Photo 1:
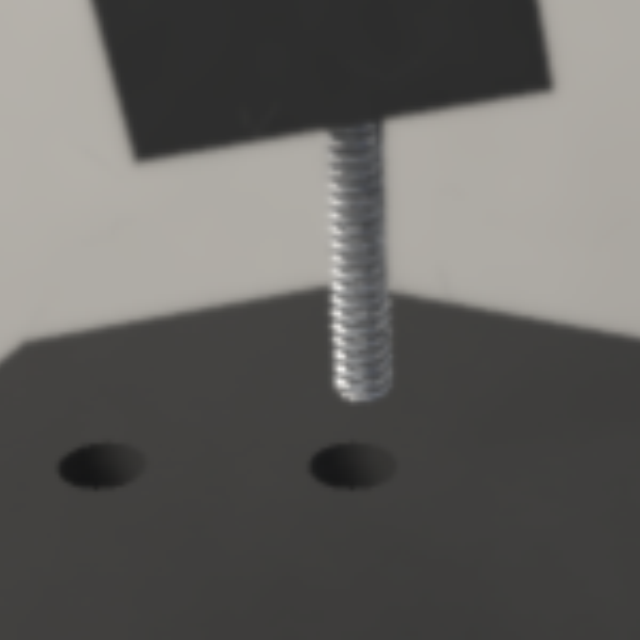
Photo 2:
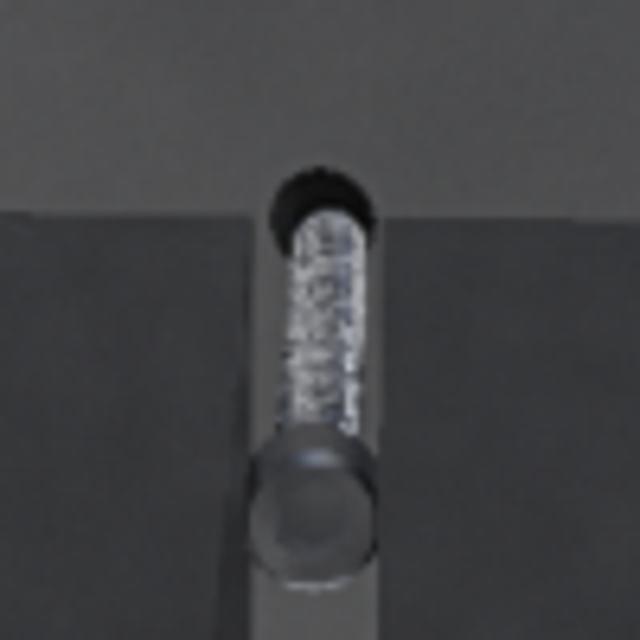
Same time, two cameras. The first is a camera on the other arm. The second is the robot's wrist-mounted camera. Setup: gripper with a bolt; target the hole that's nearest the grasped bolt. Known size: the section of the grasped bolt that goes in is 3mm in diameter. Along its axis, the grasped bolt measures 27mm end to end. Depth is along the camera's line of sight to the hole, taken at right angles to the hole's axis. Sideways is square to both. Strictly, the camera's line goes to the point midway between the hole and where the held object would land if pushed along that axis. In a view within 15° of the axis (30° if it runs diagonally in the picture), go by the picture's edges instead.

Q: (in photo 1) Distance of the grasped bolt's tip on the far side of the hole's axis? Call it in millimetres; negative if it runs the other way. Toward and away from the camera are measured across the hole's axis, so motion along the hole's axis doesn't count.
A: -0.9

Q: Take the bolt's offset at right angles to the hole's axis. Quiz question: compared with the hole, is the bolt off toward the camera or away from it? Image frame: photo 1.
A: Toward it

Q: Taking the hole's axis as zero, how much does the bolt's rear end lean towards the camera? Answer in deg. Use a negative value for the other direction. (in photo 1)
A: 6

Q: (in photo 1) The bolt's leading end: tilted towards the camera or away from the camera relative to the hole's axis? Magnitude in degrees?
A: away, 6°

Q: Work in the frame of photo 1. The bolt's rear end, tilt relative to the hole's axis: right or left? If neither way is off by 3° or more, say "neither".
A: neither
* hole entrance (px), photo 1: (352, 465)
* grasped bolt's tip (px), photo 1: (363, 386)
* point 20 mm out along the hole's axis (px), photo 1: (351, 104)
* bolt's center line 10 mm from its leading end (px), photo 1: (357, 214)
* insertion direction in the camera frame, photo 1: [0.00, 0.96, 0.28]
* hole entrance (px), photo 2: (322, 221)
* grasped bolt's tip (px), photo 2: (329, 245)
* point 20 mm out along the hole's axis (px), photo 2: (252, 389)
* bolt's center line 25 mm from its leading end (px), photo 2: (313, 502)
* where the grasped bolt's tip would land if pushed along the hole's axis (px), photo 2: (344, 208)
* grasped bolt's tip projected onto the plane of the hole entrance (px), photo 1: (363, 475)

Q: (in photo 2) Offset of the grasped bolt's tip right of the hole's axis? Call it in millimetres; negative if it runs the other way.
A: 0.7

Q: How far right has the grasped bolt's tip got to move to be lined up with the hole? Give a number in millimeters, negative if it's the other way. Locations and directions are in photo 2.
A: -0.7
